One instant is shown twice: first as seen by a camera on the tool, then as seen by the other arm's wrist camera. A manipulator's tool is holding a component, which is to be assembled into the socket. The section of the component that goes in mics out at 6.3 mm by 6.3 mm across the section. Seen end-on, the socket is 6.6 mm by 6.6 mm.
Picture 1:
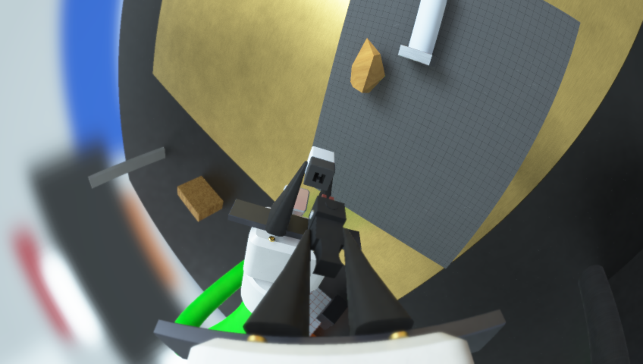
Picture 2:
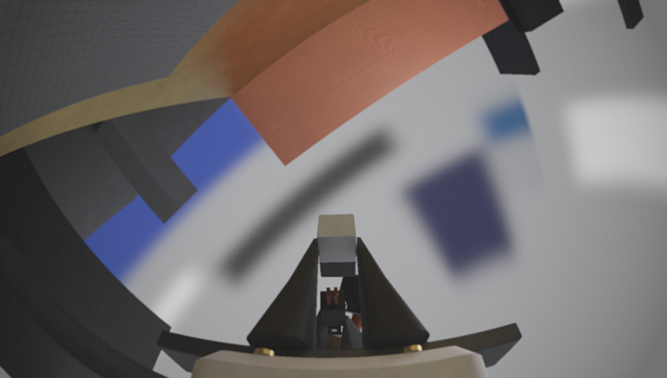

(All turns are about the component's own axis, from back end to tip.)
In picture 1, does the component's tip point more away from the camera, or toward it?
away

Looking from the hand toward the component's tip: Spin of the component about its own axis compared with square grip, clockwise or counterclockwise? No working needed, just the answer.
clockwise
